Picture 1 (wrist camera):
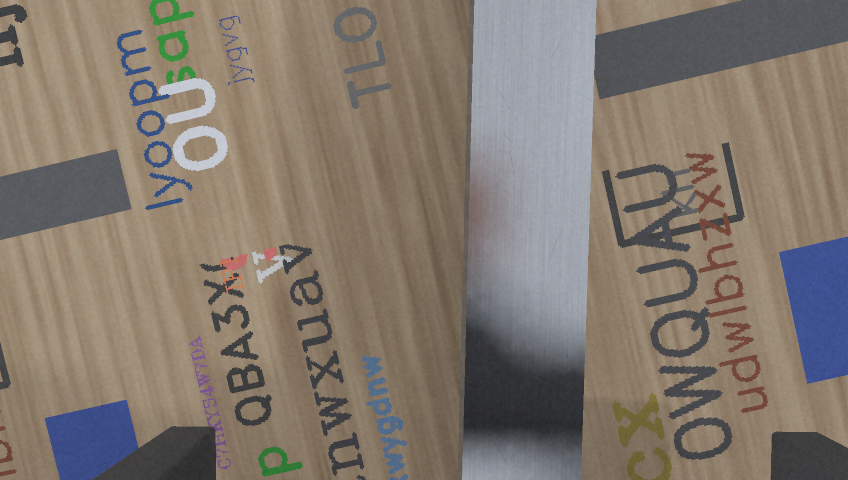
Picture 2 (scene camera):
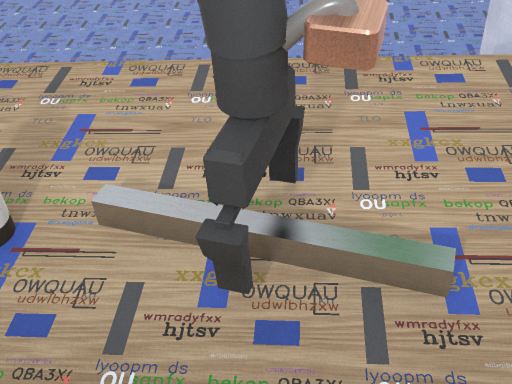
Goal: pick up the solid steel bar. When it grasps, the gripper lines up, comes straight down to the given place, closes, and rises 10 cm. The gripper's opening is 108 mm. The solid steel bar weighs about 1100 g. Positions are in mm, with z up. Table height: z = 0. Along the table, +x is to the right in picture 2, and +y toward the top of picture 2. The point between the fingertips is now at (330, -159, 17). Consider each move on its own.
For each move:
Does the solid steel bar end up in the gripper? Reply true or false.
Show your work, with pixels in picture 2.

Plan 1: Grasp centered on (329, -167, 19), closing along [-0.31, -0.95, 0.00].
Open fingertips: (235, 287) and (281, 185)
Their height above the table: 19 mm
Way in: clear.
The fingers overlap it by 6 mm from their tips.
Width at the pads: 21 mm
Once gripped, the pads press on it head-on.
Weight: about 1100 g
Center of mass: (260, 235), 1 mm horizontally from the middle of where it's gripped
The pads can hold that.
Answer: true

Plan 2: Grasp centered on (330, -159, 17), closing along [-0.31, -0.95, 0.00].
Open fingertips: (237, 280) and (282, 181)
Their height above the table: 17 mm
Way in: clear.
The fingers overlap it by 8 mm from their tips.
Width at the pads: 21 mm
Once gripped, the pads press on it head-on.
Weight: about 1100 g
Center of mass: (260, 235), 1 mm horizontally from the middle of where it's gripped
The pads can hold that.
Answer: true

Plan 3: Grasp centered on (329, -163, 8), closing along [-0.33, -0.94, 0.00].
Open fingertips: (234, 294) and (282, 193)
Their height above the table: 8 mm
Way in: clear.
The fingers overlap it by 17 mm from their tips.
Width at the pads: 21 mm
Once gripped, the pads press on it head-on.
Weight: about 1100 g
Center of mass: (260, 235), 1 mm horizontally from the middle of where it's gripped
The pads can hold that.
Answer: true

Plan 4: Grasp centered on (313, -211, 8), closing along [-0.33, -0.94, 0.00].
Open fingertips: (207, 355) and (264, 235)
Their height above the table: 8 mm
Way in: a finger hits the solid steel bar at (249, 216).
Answer: false

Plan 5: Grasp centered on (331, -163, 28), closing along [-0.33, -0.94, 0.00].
Open fingertips: (236, 272) and (285, 173)
Their height above the table: 28 mm
Way in: clear.
Between the pads: nothing. They close 3 mm short of it.
Answer: false
